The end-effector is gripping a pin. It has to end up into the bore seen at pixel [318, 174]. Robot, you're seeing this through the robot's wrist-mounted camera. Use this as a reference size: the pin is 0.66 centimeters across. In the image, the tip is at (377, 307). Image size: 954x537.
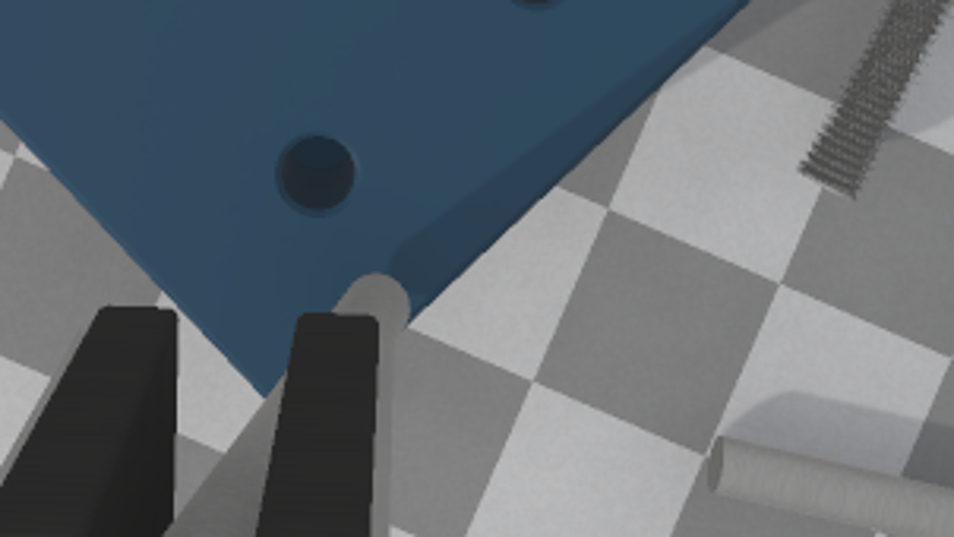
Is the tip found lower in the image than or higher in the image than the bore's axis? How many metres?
lower, 0.0124 m
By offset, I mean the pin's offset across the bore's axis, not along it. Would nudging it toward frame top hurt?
No
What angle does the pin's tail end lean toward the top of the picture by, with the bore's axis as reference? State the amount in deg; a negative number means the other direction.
1
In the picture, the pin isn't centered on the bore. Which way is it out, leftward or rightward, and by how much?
Rightward, 5.9 mm
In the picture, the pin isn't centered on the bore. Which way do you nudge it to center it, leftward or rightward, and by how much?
Leftward, 5.9 mm
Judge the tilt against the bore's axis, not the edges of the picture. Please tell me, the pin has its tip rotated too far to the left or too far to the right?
Too far to the right.
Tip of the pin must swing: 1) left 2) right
1
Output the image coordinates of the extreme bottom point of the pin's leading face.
(377, 340)
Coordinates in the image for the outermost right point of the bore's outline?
(355, 174)
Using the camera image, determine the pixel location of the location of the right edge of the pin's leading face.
(409, 309)
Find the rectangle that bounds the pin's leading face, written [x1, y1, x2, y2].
[344, 273, 409, 340]
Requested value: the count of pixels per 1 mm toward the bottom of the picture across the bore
9.9
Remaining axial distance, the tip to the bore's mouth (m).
Can't tell exactly when looking along the axis: roughly 0.0000 to 0.0150 m. A side view would help.
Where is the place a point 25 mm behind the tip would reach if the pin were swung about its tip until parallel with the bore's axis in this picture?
(382, 397)
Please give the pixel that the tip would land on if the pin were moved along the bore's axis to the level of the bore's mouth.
(376, 297)
